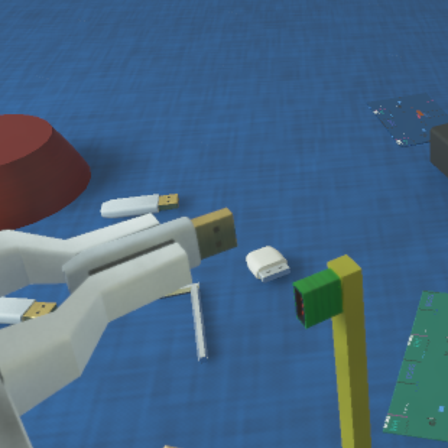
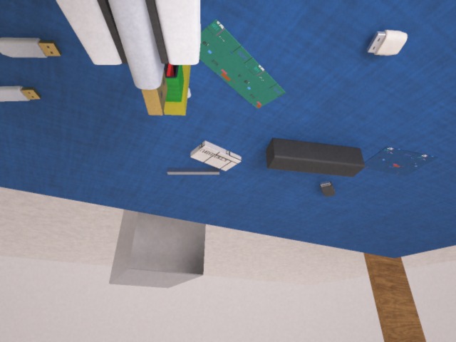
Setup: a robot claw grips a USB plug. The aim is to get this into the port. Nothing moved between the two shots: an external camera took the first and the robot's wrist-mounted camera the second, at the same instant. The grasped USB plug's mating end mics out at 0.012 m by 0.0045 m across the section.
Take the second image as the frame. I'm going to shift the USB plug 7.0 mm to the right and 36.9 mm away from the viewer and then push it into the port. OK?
Yes. It's already straight, so go ahead.
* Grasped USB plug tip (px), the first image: [232, 226]
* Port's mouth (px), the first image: [299, 305]
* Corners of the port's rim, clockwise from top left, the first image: [294, 287], [301, 295], [304, 323], [297, 316]
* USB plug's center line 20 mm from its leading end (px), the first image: [167, 250]
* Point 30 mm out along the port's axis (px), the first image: [214, 342]
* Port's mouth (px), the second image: [171, 66]
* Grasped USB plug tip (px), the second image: [158, 101]
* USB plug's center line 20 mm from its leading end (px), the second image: [145, 46]
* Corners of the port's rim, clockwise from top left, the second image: [167, 57], [177, 57], [175, 76], [164, 76]
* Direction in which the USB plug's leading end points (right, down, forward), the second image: [-0.05, 0.51, 0.86]
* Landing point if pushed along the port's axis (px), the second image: [166, 135]
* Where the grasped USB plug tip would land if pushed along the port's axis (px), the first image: [286, 208]
